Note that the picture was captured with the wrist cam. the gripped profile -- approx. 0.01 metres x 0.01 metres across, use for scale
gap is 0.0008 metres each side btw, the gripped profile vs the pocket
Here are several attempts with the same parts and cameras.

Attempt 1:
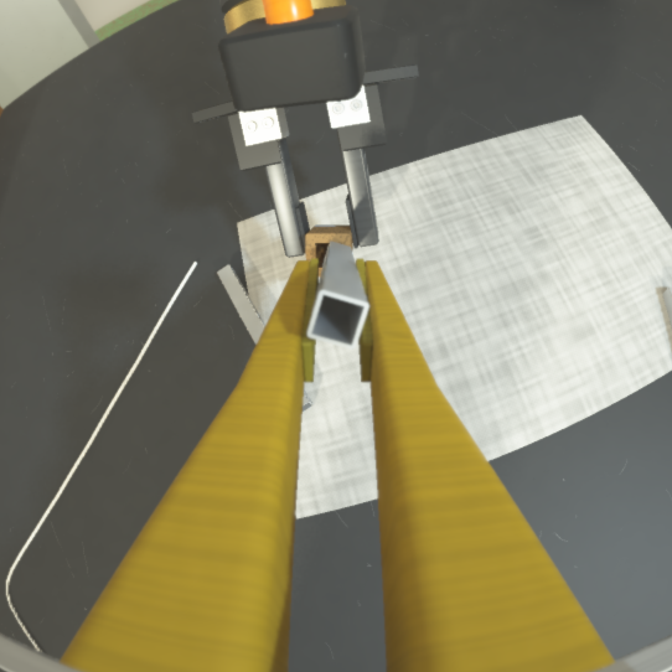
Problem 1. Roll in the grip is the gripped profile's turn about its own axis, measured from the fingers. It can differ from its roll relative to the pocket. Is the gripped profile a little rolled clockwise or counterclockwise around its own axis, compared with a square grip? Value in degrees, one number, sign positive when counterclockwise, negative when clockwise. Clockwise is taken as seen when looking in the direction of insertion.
-16.7
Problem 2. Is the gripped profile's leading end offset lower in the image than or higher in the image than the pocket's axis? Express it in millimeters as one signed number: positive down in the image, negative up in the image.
-1.6
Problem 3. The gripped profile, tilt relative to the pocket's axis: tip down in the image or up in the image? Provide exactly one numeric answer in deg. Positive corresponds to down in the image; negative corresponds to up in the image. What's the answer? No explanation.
6.4
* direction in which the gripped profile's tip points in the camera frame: [0.00, -0.18, 0.98]
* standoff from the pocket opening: 3.8 mm

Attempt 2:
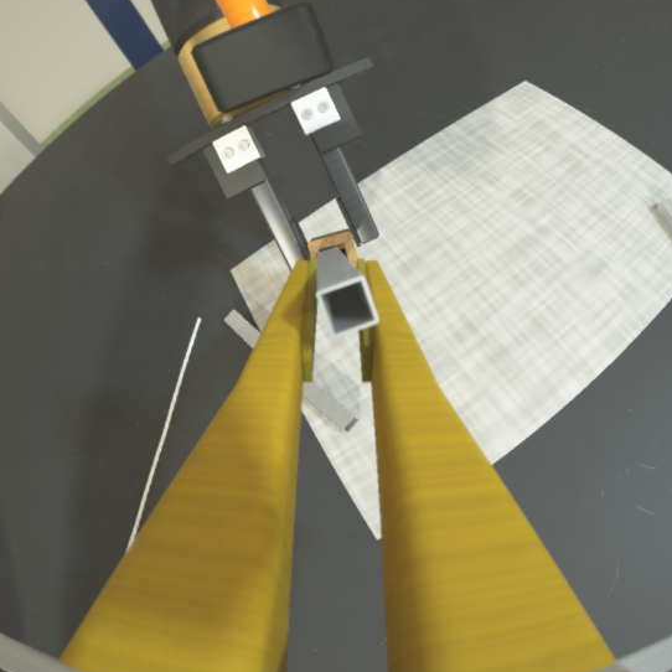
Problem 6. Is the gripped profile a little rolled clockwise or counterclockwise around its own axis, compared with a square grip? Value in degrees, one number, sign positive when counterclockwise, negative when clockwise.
19.3
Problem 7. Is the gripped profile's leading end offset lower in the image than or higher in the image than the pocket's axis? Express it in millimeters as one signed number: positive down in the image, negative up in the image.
0.6
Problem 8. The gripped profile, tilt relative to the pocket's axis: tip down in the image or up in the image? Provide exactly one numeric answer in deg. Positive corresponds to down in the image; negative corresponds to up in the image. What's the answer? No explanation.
2.7
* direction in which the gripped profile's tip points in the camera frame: [-0.05, -0.13, 0.99]
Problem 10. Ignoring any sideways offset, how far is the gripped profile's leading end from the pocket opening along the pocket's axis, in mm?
Can't tell exactly when looking along the axis: about 0 to 16 mm. A look from the side would settle it.

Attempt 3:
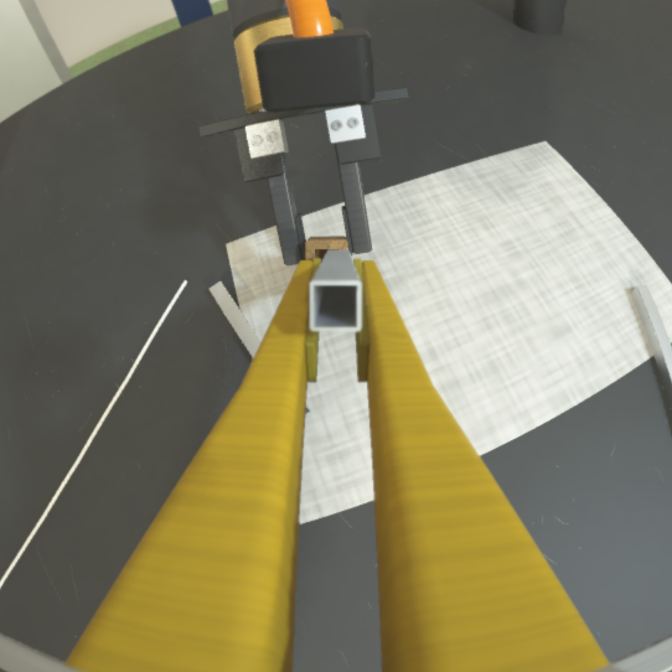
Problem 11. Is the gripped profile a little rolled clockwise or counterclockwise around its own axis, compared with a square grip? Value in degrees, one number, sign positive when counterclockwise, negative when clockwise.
0.0
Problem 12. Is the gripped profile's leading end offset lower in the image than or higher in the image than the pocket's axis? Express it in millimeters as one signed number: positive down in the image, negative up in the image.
-2.3
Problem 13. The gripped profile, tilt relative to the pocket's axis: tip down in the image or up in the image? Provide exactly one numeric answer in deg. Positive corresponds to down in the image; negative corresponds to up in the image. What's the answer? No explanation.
3.1
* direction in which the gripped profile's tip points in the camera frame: [0.01, -0.13, 0.99]
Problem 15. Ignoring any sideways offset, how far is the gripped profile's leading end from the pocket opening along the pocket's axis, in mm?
Can't tell exactly when looking along the axis: about 11 to 32 mm. A look from the side would settle it.

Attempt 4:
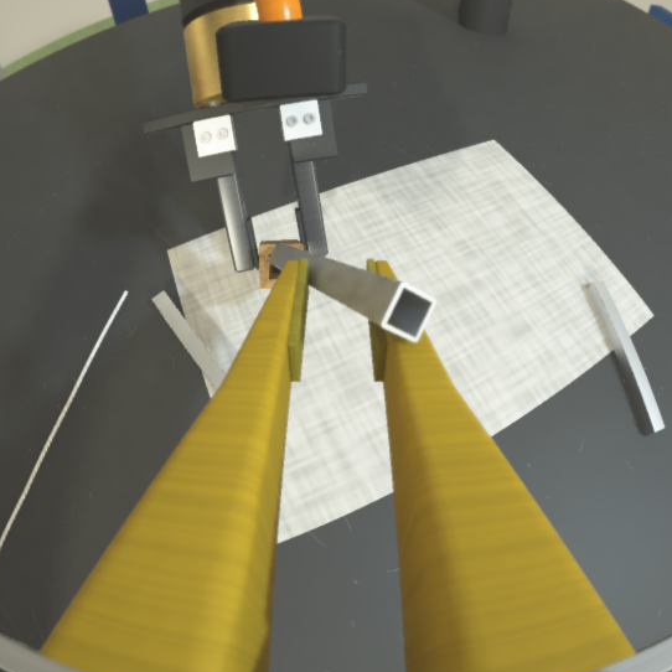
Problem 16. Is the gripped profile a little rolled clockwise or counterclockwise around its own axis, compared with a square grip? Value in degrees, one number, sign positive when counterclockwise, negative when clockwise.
-28.2
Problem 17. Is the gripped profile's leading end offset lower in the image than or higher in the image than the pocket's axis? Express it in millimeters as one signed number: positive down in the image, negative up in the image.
-5.3
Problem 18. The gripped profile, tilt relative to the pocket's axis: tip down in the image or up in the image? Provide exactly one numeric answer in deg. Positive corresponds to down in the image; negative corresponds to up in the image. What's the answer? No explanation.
0.3
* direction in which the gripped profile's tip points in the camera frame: [-0.37, -0.16, 0.92]
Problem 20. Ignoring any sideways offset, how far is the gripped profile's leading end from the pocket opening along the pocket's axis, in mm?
Can't tell exactly when looking along the axis: about 0 to 20 mm. A look from the side would settle it.

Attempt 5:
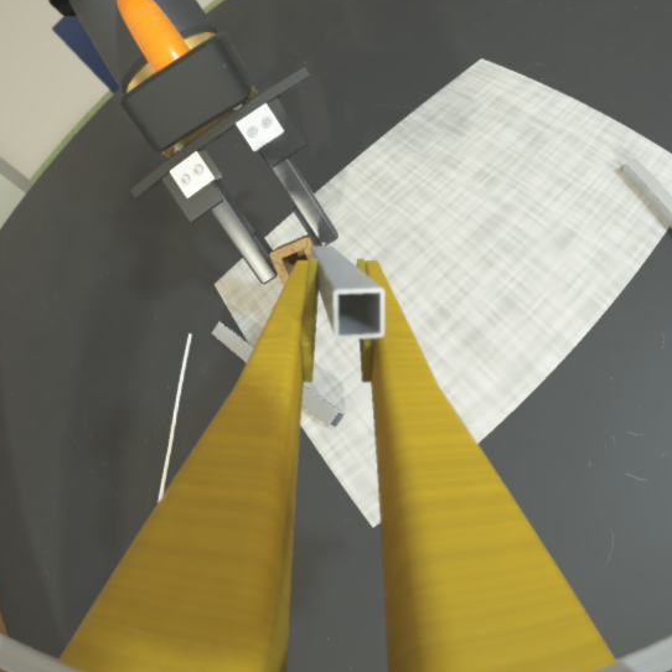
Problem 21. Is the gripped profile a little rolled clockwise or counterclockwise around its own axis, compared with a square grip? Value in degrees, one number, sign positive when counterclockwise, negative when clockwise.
1.1
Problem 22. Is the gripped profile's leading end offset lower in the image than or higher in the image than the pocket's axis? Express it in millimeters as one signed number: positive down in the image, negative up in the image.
-5.1
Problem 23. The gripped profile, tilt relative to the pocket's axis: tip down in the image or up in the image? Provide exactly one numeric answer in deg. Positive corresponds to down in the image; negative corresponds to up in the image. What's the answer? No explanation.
2.0
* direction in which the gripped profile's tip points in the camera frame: [-0.10, -0.16, 0.98]
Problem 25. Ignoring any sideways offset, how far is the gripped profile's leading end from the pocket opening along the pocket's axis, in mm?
Can't tell exactly when looking along the axis: about 4 to 24 mm. A look from the side would settle it.

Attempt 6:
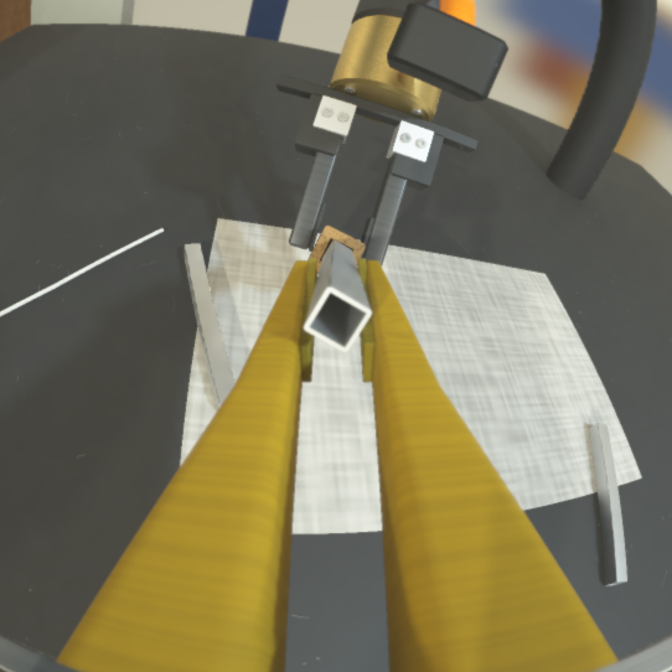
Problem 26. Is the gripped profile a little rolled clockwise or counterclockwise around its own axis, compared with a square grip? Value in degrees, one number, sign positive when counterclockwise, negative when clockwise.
-30.8
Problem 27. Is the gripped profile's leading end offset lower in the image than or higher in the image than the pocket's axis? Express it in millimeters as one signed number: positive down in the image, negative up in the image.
-0.1
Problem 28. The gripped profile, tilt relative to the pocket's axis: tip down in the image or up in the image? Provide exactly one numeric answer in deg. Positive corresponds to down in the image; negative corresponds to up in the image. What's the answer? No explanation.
-11.6
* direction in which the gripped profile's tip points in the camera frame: [0.00, -0.18, 0.98]
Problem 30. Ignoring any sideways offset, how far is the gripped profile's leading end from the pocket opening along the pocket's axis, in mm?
Can't tell exactly when looking along the axis: about 0 to 15 mm. A look from the side would settle it.

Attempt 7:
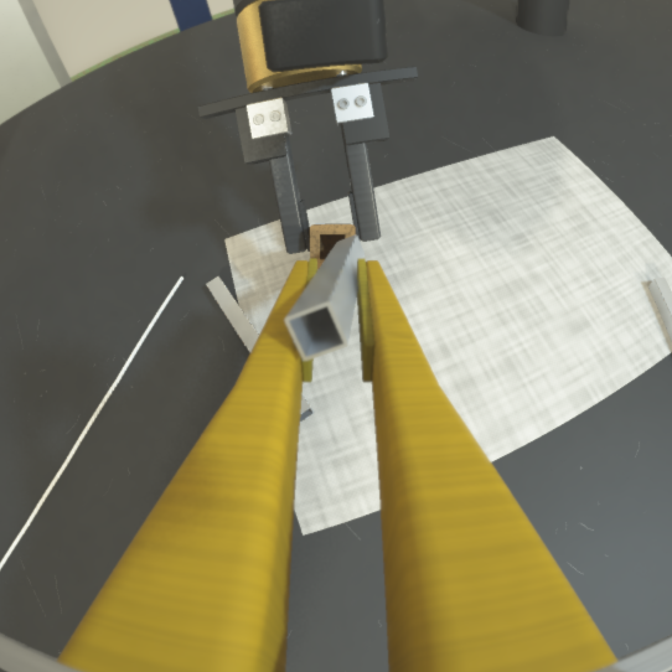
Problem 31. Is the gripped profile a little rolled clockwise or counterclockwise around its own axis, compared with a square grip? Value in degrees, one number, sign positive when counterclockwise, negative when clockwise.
23.0
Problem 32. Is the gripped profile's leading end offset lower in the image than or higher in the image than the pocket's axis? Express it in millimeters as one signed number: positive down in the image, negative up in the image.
0.3
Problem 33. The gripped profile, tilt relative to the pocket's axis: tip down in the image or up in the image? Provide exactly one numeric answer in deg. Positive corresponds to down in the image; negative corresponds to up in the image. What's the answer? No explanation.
-4.7
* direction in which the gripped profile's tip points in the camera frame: [0.09, -0.23, 0.97]
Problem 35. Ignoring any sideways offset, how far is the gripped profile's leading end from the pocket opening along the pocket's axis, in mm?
Can't tell exactly when looking along the axis: about 0 to 18 mm. A look from the side would settle it.

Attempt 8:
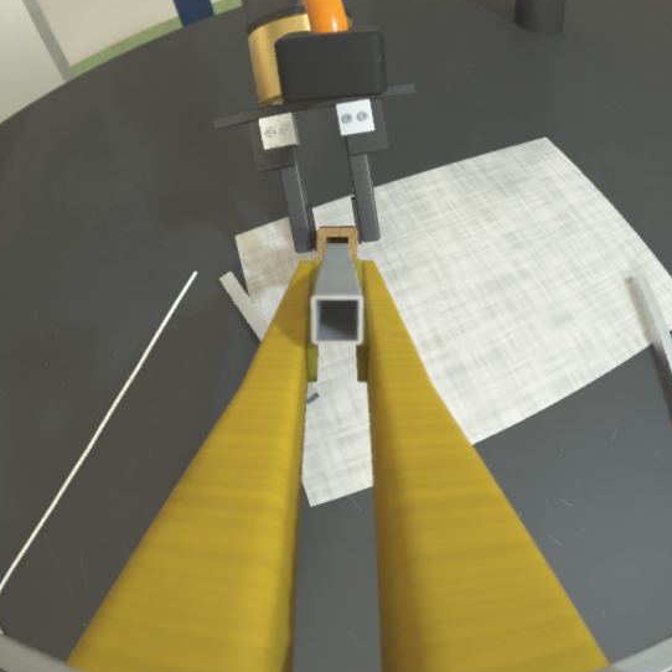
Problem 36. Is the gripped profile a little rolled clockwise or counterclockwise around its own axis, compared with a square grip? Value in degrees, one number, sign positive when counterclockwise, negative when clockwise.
0.0
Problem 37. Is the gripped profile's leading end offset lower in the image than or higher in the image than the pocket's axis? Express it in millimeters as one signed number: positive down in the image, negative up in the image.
0.0
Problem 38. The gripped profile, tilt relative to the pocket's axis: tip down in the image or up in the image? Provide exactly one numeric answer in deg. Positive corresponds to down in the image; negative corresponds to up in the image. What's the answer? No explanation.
0.0
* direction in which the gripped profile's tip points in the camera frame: [0.00, -0.18, 0.98]
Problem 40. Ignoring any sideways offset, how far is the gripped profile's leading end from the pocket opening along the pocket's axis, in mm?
Can't tell exactly when looking along the axis: about 19 to 42 mm. A look from the side would settle it.
